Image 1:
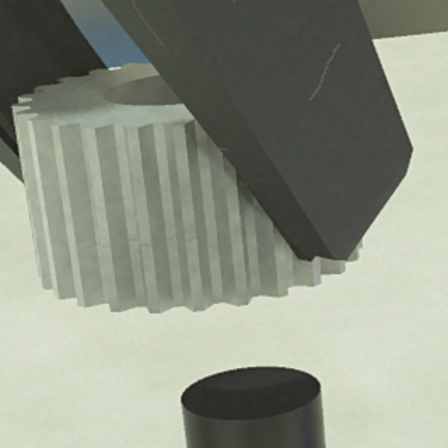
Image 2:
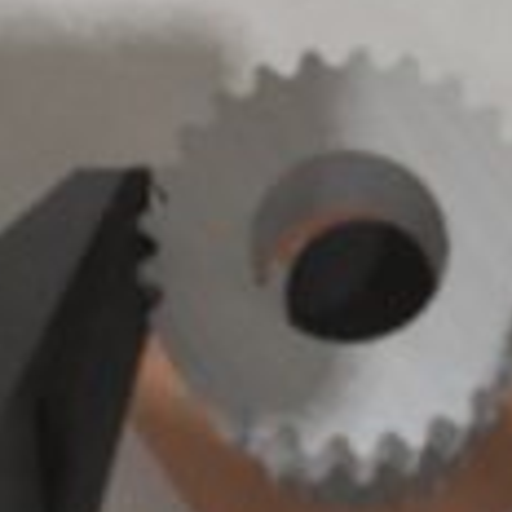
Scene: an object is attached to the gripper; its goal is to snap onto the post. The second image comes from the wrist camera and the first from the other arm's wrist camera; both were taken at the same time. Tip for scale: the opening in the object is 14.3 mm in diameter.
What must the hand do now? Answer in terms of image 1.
Move the object 3.4 mm to the right and 1.2 mm further from the camera. Then slide it straight on.
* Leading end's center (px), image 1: (200, 258)
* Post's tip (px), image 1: (250, 392)
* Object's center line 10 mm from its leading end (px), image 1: (189, 152)
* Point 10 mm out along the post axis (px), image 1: (240, 294)
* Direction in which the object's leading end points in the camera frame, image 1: [0.09, 0.89, 0.44]
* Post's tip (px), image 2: (363, 294)
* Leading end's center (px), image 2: (348, 295)
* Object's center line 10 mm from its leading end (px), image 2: (348, 265)
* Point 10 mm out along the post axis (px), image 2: (364, 267)
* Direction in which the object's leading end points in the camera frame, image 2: [0.00, 0.27, 0.96]
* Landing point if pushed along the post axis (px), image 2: (348, 331)
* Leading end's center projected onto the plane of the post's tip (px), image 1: (216, 400)
